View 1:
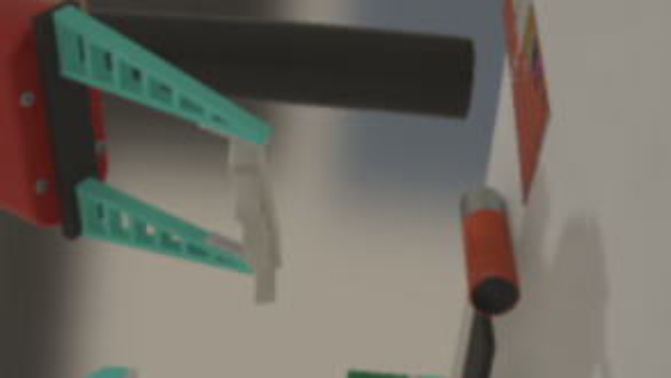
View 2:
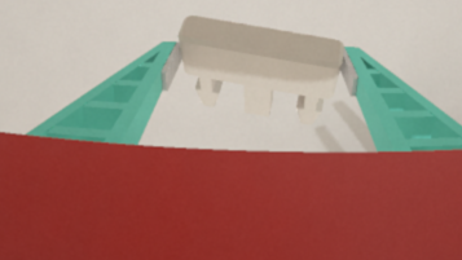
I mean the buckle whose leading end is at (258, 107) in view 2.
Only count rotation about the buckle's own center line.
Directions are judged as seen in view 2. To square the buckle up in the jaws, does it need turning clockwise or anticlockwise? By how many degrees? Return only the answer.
10° anticlockwise
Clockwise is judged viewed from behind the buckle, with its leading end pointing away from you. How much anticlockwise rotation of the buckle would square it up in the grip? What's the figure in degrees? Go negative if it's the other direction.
+10
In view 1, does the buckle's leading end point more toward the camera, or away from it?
toward
